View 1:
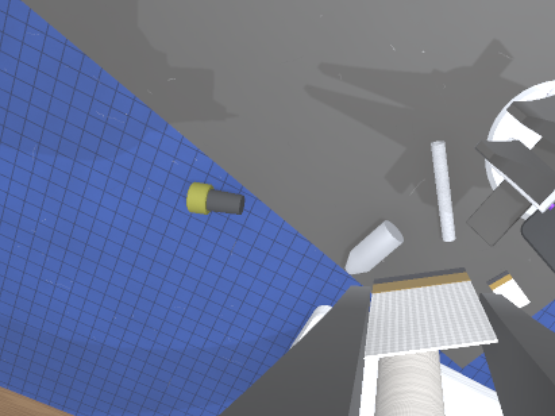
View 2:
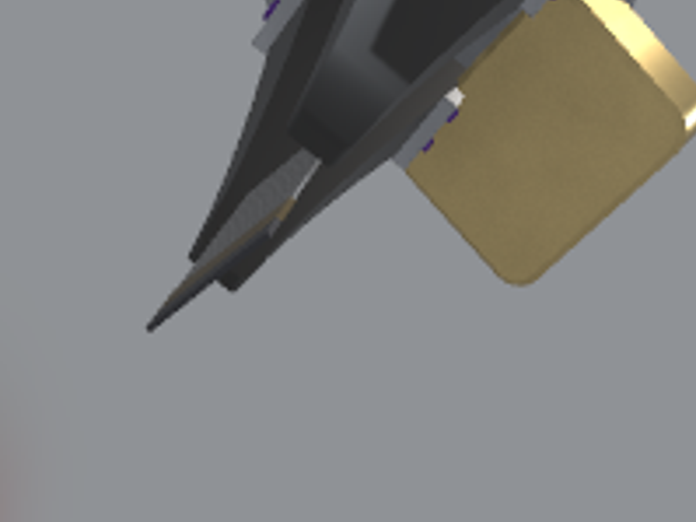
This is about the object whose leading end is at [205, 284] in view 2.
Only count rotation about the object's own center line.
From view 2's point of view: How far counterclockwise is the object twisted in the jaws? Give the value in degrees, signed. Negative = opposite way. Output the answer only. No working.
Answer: -11
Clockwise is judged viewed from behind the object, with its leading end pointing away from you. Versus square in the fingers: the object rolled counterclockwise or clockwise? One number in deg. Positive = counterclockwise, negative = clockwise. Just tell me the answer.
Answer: 11
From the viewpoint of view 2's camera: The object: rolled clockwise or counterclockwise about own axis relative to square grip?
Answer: clockwise
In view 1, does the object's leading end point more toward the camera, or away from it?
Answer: away
